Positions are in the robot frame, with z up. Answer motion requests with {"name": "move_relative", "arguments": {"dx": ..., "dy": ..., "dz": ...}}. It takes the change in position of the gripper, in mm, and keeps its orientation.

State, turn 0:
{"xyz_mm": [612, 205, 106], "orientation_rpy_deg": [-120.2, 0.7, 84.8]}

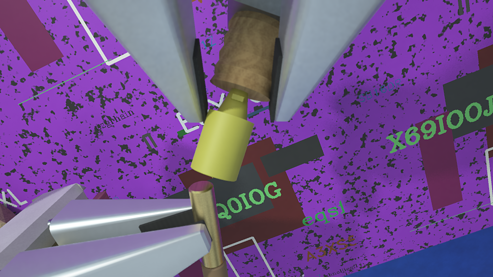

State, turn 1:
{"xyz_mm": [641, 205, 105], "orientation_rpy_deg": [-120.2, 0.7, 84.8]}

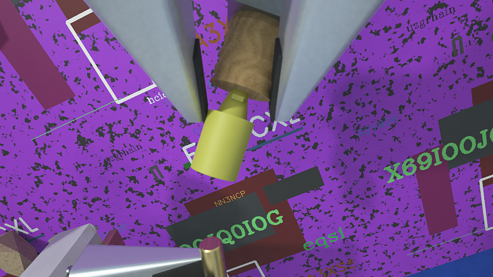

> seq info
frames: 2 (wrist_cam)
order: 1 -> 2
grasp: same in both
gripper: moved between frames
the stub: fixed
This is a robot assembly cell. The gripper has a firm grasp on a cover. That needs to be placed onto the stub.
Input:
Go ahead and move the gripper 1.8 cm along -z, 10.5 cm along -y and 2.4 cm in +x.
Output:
{"name": "move_relative", "arguments": {"dx": 24, "dy": -105, "dz": -18}}
